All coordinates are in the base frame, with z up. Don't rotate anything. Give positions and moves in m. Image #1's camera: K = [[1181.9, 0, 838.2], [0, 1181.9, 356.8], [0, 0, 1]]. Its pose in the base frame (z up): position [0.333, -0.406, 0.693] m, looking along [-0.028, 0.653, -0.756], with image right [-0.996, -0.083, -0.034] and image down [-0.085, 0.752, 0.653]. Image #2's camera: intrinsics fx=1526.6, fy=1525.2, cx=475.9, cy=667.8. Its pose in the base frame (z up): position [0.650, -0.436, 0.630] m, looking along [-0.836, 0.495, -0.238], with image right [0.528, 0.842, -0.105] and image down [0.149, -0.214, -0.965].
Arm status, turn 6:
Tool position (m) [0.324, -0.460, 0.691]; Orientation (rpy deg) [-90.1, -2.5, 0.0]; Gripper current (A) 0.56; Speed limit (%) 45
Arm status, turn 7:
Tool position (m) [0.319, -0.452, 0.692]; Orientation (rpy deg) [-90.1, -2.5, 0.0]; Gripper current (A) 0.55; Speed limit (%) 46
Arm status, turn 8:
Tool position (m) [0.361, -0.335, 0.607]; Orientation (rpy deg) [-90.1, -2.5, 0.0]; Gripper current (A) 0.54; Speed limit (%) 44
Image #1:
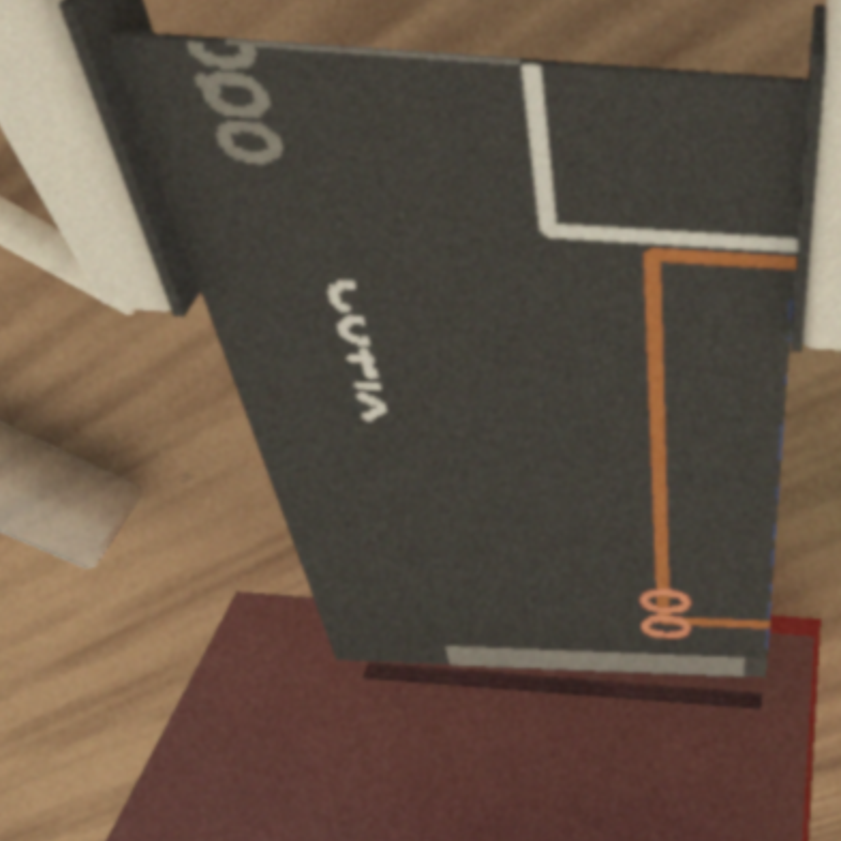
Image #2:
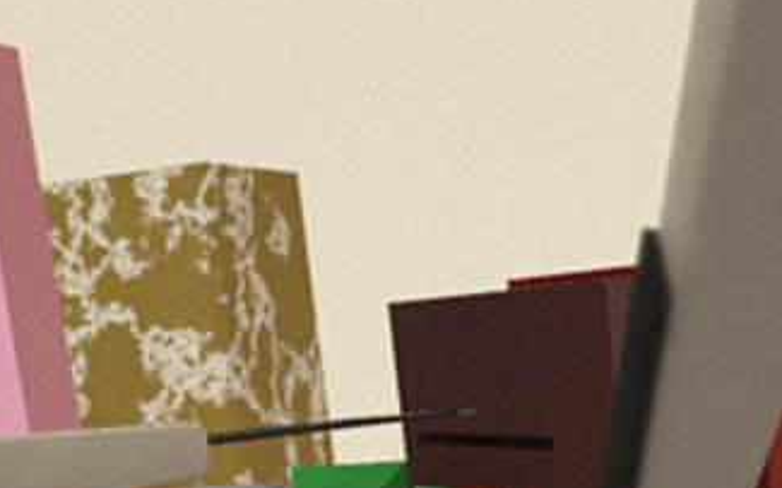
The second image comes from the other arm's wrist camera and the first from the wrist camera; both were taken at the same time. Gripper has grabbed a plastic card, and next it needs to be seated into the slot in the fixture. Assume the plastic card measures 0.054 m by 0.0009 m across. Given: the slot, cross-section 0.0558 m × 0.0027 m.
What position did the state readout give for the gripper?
[0.361, -0.335, 0.607]
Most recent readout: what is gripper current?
0.54 A
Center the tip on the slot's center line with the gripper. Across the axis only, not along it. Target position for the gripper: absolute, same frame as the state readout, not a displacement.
[0.362, -0.335, 0.599]
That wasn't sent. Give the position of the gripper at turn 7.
[0.319, -0.452, 0.692]
